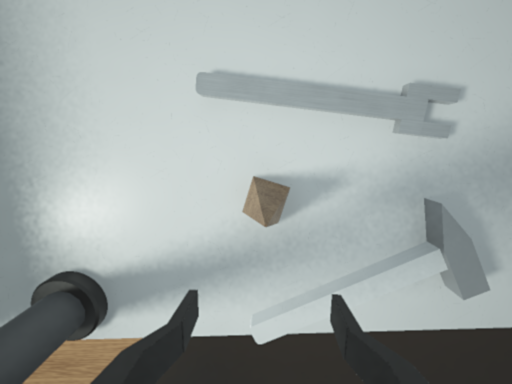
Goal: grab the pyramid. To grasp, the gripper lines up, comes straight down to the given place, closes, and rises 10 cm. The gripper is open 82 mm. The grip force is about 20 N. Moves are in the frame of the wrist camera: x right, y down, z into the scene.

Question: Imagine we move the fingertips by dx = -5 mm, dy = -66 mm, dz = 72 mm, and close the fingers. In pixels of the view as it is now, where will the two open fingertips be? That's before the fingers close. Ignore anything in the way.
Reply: (211, 196) and (300, 197)

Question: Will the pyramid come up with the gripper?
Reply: No

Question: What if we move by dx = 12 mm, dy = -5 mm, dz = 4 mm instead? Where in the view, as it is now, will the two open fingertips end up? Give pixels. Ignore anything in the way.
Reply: (218, 291) and (347, 295)

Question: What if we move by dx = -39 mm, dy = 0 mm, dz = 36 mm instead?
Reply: (158, 282) and (264, 285)

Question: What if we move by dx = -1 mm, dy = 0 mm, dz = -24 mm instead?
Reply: (185, 323) and (342, 329)

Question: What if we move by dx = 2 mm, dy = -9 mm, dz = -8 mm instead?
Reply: (199, 294) and (339, 299)

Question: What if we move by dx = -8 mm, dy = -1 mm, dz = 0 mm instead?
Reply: (186, 301) and (318, 306)

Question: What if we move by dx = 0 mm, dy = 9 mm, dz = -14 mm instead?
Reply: (192, 329) and (337, 335)

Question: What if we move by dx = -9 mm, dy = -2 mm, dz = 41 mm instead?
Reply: (199, 277) and (303, 280)
